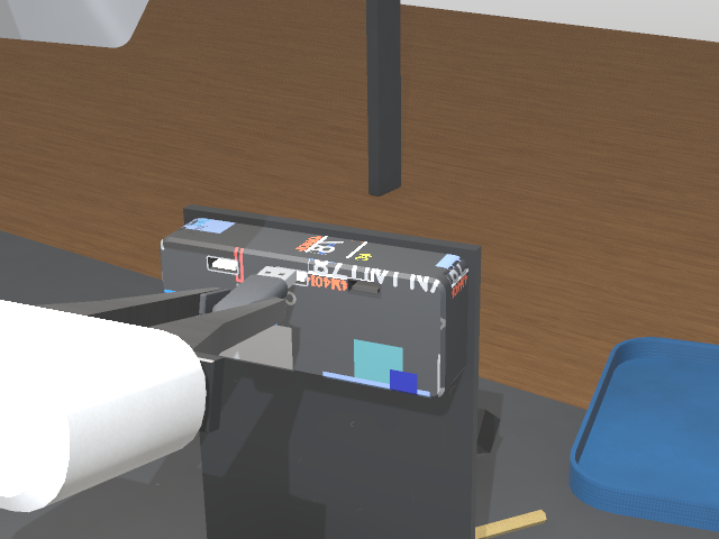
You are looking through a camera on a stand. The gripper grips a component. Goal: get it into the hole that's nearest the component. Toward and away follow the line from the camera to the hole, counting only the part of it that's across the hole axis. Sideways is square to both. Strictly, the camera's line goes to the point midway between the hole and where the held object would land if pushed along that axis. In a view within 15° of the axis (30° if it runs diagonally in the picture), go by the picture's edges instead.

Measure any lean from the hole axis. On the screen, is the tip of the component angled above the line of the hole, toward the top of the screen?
Yes
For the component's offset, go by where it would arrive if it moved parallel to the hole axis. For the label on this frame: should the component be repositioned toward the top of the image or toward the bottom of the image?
Bottom
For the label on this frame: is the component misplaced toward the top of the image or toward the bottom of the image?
Top
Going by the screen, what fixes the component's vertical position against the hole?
Bring it lower
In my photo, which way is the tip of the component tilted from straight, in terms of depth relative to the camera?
Away from the camera
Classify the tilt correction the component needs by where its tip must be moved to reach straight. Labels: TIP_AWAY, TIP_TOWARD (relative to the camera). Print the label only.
TIP_TOWARD
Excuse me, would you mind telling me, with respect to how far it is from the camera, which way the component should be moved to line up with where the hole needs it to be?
Nearer the camera
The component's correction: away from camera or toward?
Toward the camera.
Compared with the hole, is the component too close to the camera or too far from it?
Too far
